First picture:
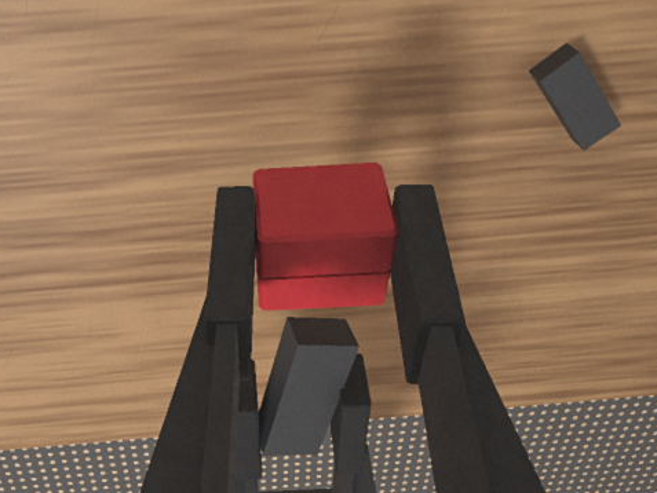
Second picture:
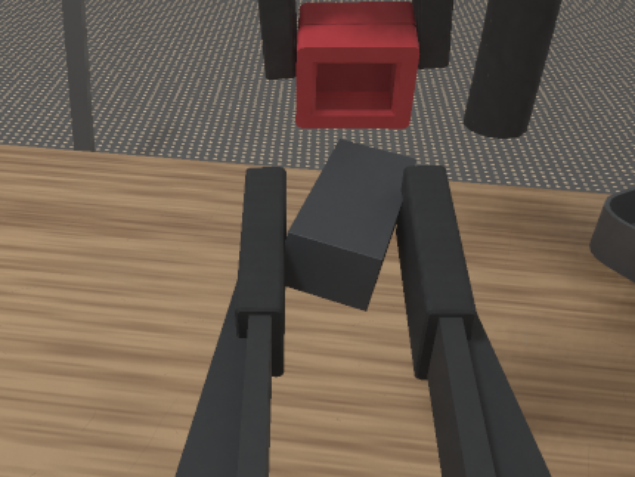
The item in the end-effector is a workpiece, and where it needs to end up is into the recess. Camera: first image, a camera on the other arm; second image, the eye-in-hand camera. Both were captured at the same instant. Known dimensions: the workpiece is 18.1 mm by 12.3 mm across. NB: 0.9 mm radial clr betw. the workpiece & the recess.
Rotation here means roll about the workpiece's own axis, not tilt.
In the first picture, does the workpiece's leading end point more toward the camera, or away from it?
toward
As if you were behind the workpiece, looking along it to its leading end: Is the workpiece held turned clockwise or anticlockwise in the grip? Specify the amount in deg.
10° clockwise
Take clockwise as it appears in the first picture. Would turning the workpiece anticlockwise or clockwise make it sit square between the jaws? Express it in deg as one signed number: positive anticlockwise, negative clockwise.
-10
